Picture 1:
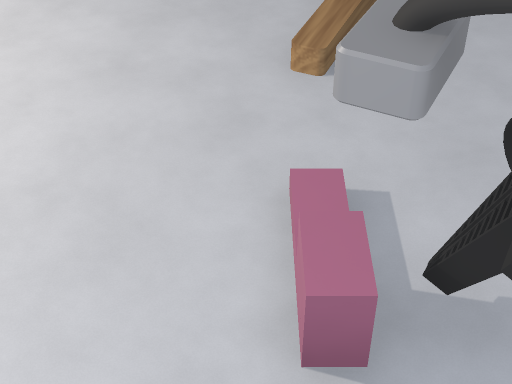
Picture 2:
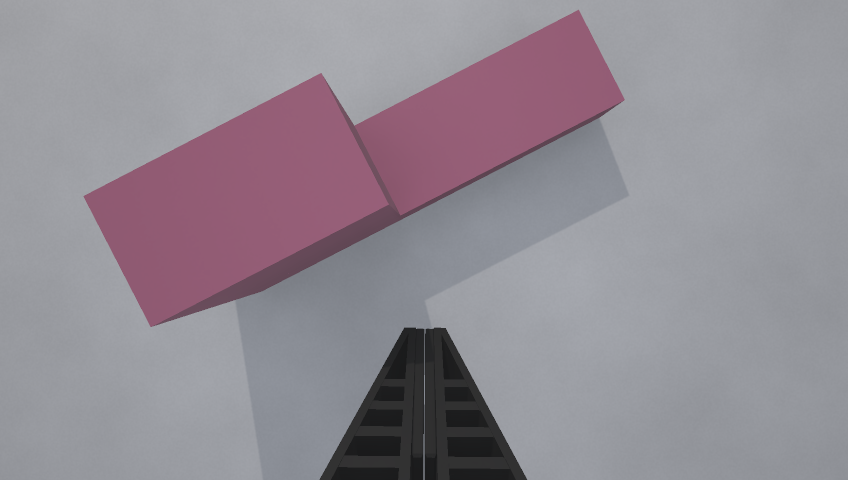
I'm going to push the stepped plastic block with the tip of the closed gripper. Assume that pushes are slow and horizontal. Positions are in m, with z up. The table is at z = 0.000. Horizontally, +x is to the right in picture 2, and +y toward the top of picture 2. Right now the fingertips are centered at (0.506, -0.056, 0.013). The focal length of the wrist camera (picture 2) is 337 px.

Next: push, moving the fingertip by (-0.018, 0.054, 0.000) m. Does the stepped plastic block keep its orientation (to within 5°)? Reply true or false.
false

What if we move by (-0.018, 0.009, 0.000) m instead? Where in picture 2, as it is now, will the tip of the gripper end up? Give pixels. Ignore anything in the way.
(363, 315)

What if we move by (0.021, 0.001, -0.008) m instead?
(490, 337)

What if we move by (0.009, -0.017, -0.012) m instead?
(451, 386)
